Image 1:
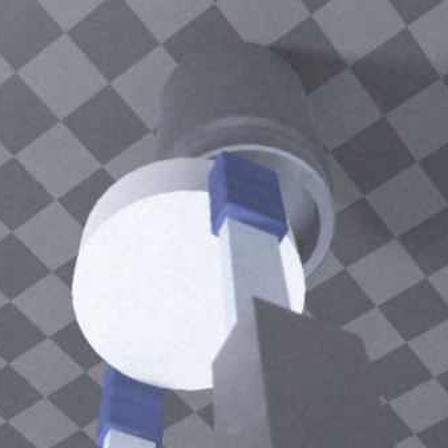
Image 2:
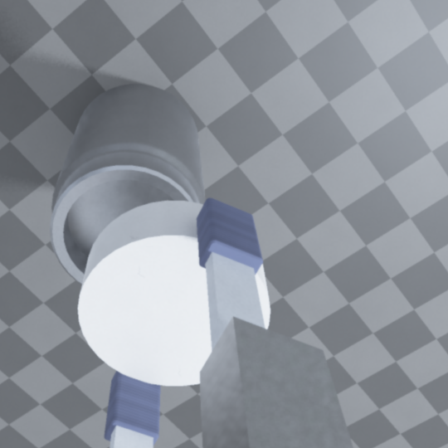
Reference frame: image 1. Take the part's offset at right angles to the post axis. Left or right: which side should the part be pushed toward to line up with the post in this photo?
right
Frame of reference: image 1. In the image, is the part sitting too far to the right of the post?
No
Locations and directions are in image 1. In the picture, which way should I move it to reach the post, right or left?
right
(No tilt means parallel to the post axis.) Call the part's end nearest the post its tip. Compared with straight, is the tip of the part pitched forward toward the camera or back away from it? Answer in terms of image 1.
The tip is pitched back away from the camera.
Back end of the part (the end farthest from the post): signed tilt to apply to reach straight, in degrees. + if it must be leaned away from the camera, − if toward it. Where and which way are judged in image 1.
3°
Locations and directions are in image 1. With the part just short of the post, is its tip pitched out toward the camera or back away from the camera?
Back away from the camera
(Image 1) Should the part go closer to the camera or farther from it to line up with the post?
Farther
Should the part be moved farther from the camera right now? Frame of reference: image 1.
Yes
